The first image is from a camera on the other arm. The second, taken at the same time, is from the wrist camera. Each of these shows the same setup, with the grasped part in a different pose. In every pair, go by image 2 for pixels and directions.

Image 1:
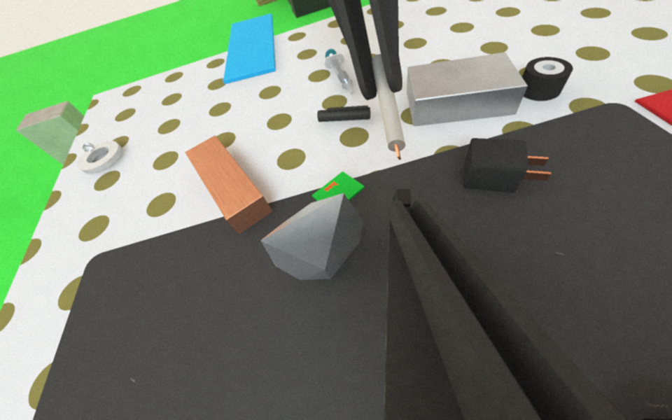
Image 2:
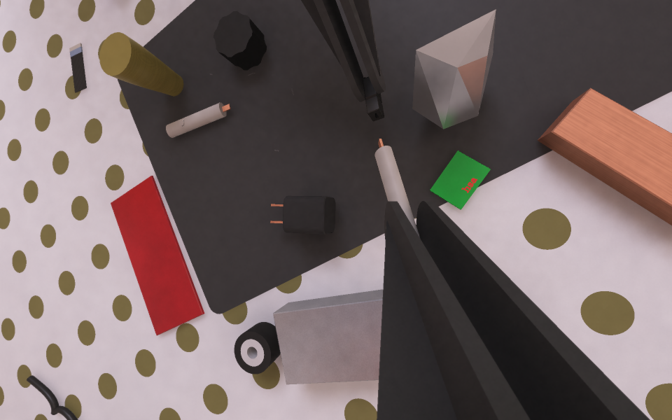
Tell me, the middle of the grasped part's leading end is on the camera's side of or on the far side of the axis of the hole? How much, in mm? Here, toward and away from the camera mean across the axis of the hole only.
camera's side, 4.0 mm

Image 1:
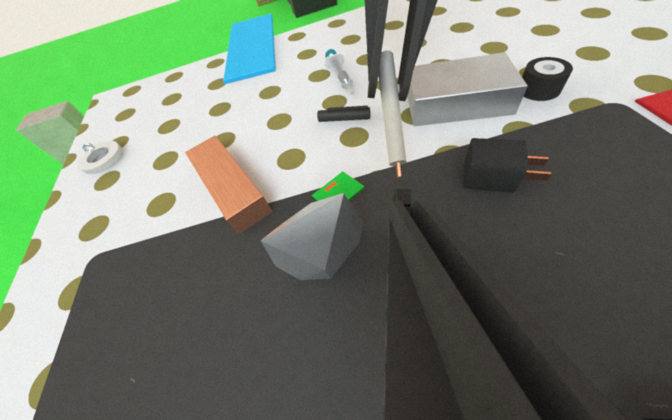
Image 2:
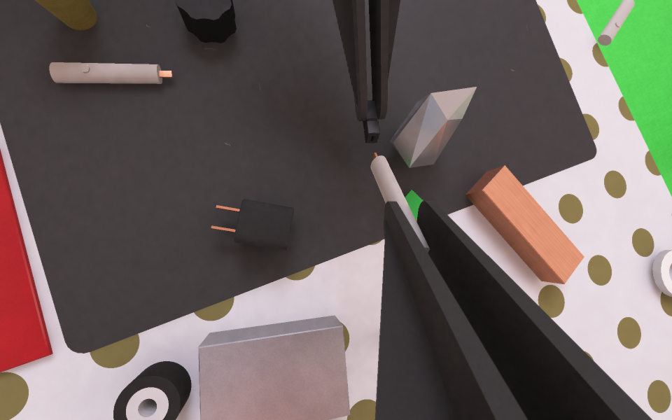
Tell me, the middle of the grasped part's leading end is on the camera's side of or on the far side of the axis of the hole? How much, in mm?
far side, 1.8 mm

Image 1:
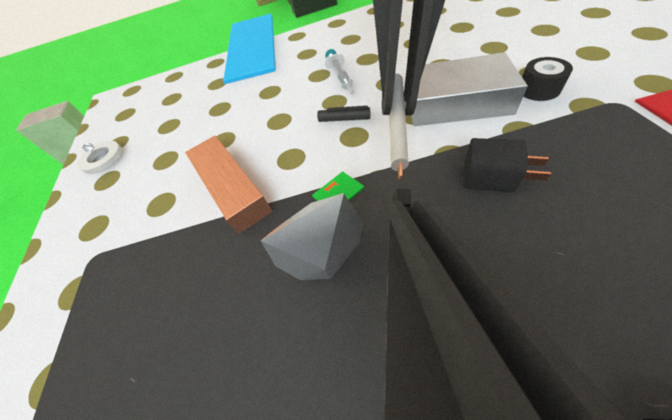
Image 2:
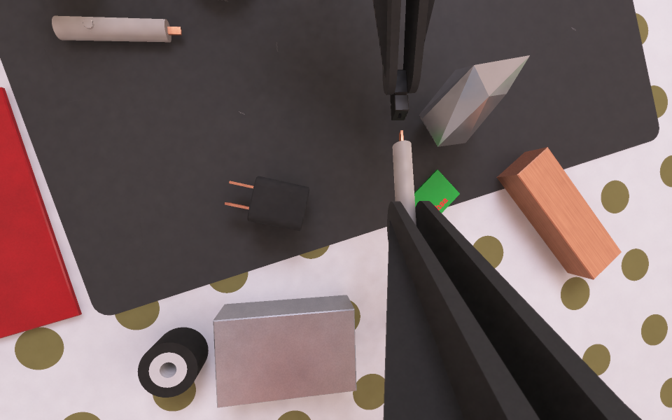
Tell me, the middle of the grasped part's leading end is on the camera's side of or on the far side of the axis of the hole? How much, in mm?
0.0 mm

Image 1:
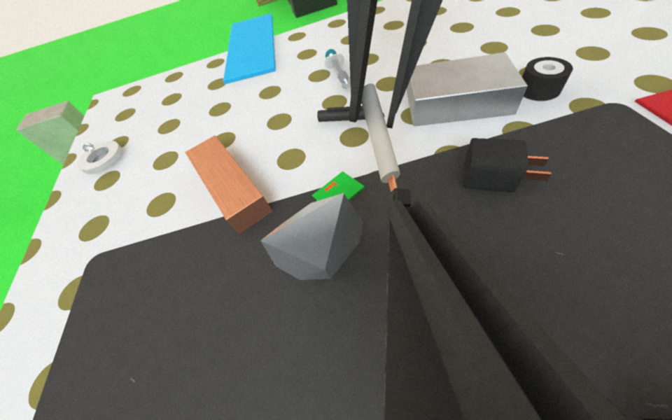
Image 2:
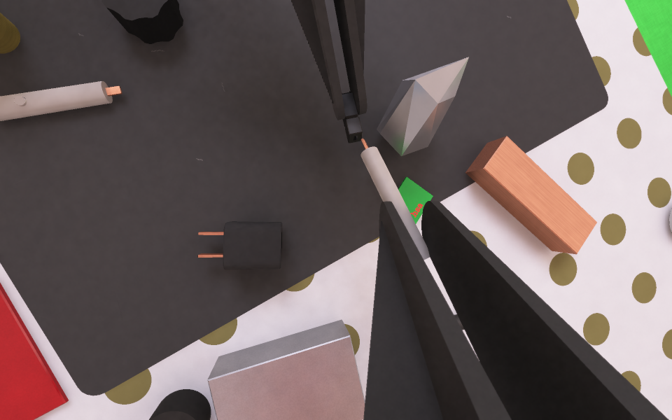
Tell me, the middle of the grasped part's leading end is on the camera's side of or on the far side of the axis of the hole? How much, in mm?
far side, 0.8 mm
